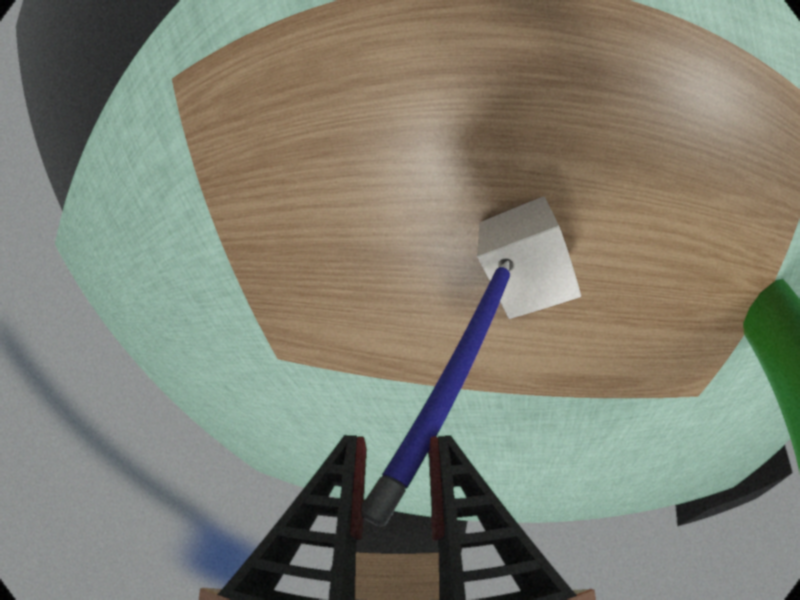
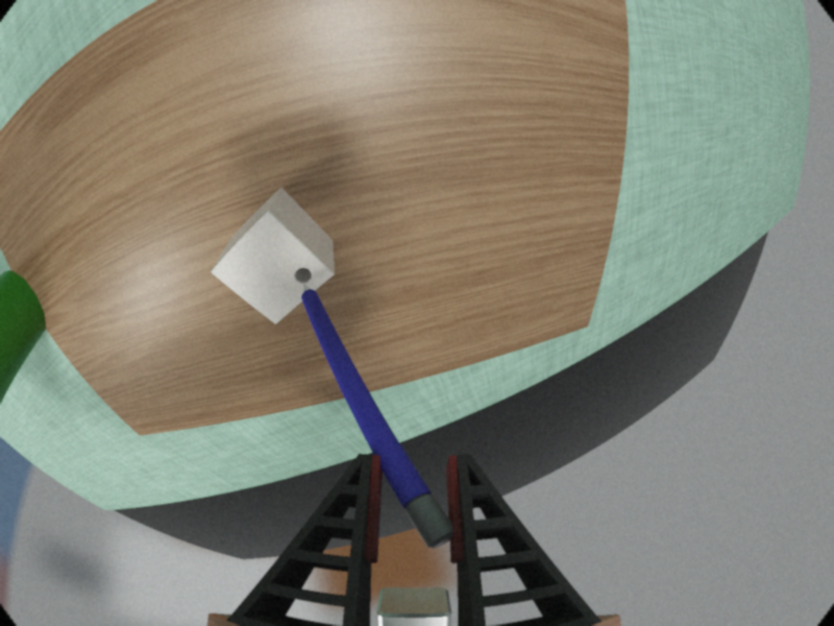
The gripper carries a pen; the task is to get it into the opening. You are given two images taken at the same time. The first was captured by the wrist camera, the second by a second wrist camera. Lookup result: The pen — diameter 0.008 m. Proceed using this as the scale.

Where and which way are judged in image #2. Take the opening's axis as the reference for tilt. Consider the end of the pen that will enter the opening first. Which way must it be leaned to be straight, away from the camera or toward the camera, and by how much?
Toward the camera, 5°

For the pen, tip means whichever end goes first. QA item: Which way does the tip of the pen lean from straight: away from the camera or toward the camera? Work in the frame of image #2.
The tip leans 5° away from the camera.

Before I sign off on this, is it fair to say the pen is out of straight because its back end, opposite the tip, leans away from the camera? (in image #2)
No

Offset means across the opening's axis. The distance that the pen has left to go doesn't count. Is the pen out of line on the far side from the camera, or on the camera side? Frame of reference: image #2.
On the far side from the camera, 3.9 mm.

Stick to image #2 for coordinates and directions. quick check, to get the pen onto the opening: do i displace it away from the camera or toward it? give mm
toward the camera, 3.9 mm

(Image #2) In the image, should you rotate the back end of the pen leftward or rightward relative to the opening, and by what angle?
Leftward, 14°

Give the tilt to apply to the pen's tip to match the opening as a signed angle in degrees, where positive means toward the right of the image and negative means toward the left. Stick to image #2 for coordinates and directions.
+14°
